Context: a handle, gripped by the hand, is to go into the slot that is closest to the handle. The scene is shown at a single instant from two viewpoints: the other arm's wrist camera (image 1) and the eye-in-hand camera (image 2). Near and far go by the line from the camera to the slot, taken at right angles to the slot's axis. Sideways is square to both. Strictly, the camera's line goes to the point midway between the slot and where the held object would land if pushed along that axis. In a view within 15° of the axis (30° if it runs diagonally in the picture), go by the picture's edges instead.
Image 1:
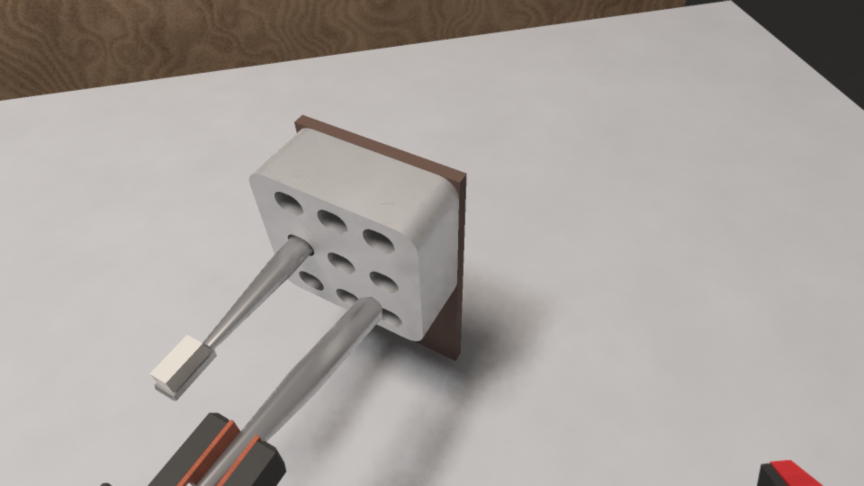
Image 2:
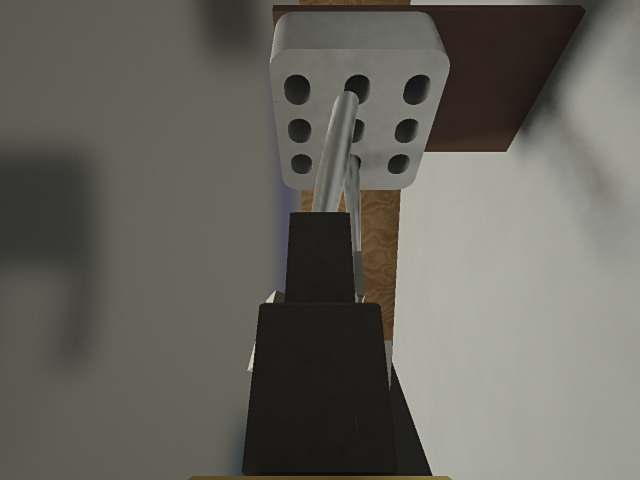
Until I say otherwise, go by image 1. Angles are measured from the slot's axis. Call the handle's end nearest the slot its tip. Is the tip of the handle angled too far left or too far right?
Too far right
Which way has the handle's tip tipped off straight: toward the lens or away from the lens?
Away from the lens, by 8°.
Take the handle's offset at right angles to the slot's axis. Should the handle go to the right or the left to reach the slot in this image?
The left
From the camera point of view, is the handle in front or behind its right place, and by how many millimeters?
In front, 7.9 mm
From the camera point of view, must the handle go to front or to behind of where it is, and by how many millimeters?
To behind, 7.9 mm
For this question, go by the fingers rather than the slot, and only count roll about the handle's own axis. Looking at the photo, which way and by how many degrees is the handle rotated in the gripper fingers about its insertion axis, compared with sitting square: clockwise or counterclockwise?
clockwise, 25°
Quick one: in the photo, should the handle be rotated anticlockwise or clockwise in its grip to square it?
It should be rotated anticlockwise in its grip.
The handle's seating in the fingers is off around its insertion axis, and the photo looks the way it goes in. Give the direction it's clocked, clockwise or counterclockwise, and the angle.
clockwise, 25°
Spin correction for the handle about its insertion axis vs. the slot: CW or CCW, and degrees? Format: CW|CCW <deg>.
CCW 25
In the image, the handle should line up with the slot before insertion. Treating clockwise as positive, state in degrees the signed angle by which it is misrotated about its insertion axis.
+25°
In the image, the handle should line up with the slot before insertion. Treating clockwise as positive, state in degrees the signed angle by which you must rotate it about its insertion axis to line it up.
-25°
